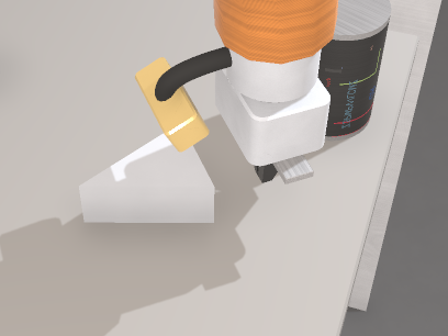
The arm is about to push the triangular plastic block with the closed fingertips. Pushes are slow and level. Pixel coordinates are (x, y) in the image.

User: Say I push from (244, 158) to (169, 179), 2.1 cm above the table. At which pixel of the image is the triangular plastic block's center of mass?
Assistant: (159, 182)

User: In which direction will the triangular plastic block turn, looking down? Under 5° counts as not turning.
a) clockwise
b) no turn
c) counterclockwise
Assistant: b
